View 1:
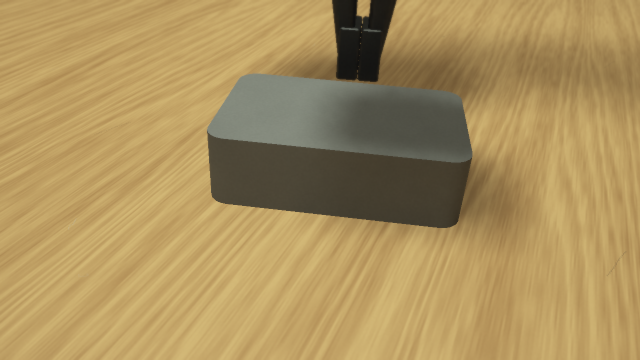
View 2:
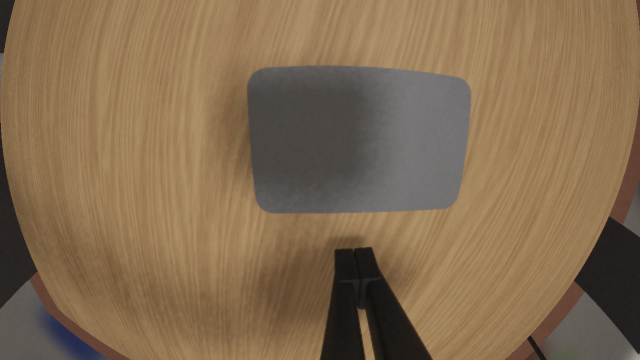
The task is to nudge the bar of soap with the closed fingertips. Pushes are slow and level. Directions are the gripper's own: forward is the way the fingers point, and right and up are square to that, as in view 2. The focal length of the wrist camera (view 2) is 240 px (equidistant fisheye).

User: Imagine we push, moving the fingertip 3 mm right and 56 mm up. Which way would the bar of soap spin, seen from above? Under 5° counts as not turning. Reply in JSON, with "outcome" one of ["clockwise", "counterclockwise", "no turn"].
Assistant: {"outcome": "no turn"}
